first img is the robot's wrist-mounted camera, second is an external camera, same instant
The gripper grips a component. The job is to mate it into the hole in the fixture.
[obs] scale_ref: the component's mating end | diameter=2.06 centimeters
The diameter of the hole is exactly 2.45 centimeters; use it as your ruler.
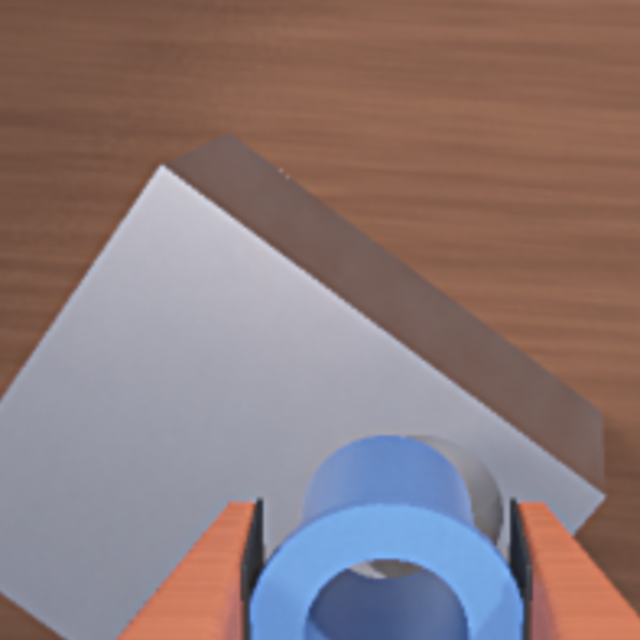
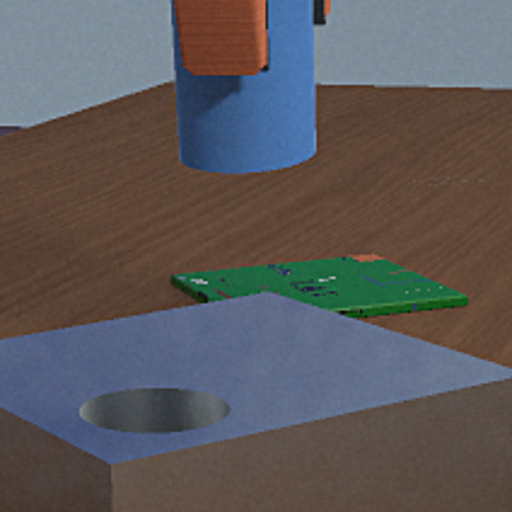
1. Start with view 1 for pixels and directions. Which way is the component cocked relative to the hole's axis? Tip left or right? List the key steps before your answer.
Tip at (386, 515)
30 mm back along its center line: (386, 623)
If it were straight, that would be at (349, 623)
The difference has a component of 35.5 px right
At about 9.89 px/mm, that's 35.5 / 9.89 = 3.6 mm
Its tail end leans asin(3.6 / 30) = 7° that way, so its tip points left
Answer: left
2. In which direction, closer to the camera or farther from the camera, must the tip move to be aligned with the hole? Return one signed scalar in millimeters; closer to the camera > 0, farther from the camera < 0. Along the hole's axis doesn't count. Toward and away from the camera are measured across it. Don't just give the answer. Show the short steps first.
View 1: tip at (386, 515), hole at (422, 512)
View 2: tip at (247, 153), hole at (154, 409)
Let g be the gap along the axis, d the offset away from view 1's camera, and s the offset to the right in view 1
s ≈ -4.4 mm
In view 1 it looks 1.6 mm out along the axis: 0.37 g + 0.93 d + 0.02 s = 1.6
In view 2 it looks 38.6 mm out along the axis: 0.95 g + 0.18 d - 0.24 s = 38.6
Solving: g = 42.4 mm, d = -15.0 mm
Answer: -15.0
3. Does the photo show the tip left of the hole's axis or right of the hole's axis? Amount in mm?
left, 4.4 mm
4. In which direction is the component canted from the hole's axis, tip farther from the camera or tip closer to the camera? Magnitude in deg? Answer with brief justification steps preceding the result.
If it were straight, the component would be seen about 22° from end-on
It's seen about 21° from end-on
Its tail end leans 22 - 21 = 1° closer to the camera, so its tip points farther from the camera
Answer: farther, 1°
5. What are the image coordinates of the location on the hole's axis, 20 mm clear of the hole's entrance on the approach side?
(407, 564)
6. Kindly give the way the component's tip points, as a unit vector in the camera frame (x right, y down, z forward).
[0.00, -0.25, 0.97]
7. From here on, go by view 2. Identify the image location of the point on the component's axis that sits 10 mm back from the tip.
(244, 87)
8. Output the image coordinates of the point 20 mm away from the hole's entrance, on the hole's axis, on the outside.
(152, 289)
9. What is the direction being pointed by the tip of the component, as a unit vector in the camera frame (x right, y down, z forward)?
[0.10, 0.91, 0.40]
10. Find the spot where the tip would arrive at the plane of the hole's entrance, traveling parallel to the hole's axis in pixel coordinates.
(247, 418)
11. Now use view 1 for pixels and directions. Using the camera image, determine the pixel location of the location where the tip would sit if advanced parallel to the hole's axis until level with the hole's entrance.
(422, 413)
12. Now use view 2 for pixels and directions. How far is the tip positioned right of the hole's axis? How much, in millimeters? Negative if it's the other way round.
14.8
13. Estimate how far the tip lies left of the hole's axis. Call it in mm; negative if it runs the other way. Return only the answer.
-14.8
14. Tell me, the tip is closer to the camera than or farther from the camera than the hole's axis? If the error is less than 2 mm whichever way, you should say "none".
closer
